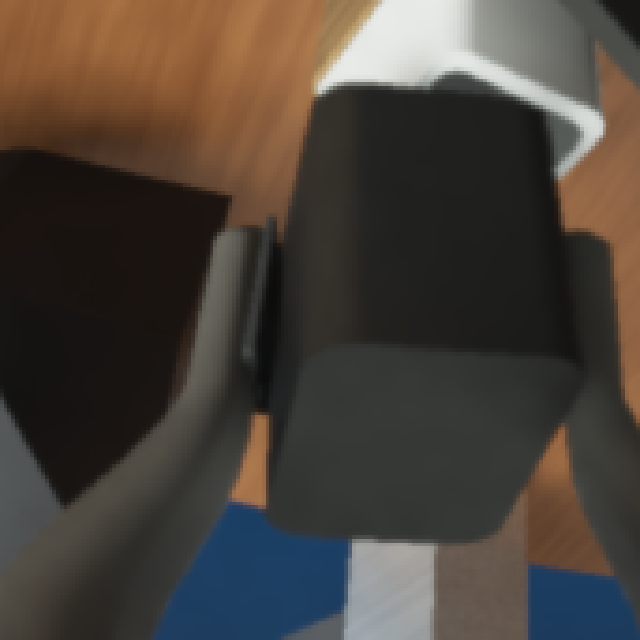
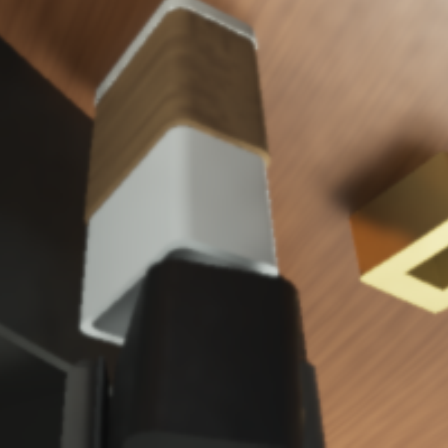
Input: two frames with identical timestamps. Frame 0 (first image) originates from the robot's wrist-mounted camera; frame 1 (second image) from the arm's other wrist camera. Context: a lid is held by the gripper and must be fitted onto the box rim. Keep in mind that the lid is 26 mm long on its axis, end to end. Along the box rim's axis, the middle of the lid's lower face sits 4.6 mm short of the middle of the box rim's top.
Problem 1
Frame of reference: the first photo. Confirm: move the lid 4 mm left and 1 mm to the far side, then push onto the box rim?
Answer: Not yet. That move goes the wrong way. Tilt the lid's back end 5° left and 4° to the near side, pivoting on its leading end. Twist it 19° clockwise, as seen from its back end. Move the lid 4 mm right and 1 mm to the far side. Then slide it straight on.
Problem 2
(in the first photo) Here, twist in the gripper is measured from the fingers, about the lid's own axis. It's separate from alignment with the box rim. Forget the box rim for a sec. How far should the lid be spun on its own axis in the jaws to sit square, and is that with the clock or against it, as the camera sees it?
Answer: 13 degrees against the clock
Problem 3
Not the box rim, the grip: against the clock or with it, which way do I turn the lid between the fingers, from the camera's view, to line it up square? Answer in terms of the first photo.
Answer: against
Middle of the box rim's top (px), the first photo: [444, 184]
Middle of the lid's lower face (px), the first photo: [402, 210]
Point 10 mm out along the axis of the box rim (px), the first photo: [440, 264]
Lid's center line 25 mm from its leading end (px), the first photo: [411, 451]
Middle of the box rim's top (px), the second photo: [174, 304]
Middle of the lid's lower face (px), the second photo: [199, 334]
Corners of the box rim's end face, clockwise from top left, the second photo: [74, 330], [177, 234], [285, 270], [171, 358]
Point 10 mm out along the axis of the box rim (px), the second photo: [175, 362]
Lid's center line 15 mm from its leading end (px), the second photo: [194, 422]
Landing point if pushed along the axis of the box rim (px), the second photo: [199, 308]
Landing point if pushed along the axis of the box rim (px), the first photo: [405, 174]
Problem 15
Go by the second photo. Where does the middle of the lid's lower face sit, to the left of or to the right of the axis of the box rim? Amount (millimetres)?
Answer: Right, 4 mm
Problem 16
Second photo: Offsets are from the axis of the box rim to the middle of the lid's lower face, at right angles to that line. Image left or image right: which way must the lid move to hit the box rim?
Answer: Image left
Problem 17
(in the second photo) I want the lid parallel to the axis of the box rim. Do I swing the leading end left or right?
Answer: Left
